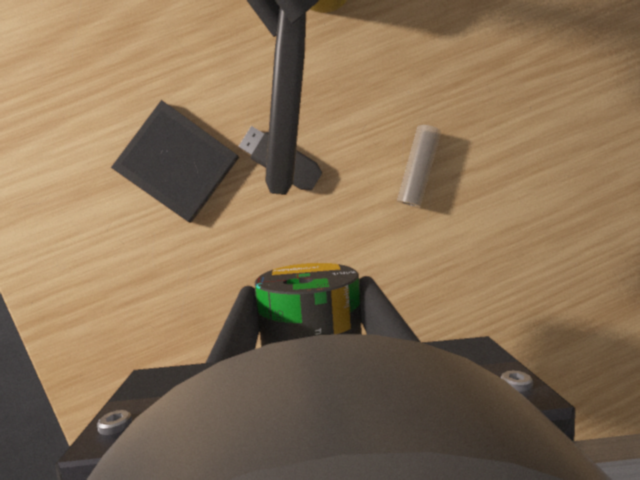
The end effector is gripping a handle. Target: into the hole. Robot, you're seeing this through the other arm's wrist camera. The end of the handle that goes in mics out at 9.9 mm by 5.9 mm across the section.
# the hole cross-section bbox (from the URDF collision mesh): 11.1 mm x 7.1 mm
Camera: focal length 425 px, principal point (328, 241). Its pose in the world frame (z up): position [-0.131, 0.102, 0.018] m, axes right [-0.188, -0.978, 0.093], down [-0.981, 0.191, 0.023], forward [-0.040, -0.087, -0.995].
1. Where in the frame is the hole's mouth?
(297, 281)

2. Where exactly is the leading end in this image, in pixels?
(278, 193)

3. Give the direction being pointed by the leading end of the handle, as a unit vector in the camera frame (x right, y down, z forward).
[-0.11, 0.96, 0.26]

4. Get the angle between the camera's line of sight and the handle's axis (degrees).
80 deg

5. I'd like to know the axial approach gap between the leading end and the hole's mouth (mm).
32 mm

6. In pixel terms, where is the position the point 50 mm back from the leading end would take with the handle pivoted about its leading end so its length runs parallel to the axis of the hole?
(265, 40)

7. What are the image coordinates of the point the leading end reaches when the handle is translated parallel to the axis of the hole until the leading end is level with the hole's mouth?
(285, 282)

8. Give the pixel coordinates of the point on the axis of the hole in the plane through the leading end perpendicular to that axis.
(290, 192)

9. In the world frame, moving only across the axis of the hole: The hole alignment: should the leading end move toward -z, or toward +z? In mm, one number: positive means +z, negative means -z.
0

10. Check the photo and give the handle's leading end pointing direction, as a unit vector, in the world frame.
[-0.93, 0.27, -0.25]

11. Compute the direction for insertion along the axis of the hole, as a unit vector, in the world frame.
[-0.98, 0.11, -0.17]

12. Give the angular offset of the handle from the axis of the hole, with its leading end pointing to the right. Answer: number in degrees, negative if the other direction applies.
-10

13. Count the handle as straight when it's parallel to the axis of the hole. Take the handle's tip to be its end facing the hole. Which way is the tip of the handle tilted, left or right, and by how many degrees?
Left, 10 degrees

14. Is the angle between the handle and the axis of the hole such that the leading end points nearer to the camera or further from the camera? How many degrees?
Further, 5 deg

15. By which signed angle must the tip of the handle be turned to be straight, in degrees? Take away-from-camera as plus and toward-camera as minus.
-5°

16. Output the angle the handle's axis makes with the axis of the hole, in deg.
11 deg
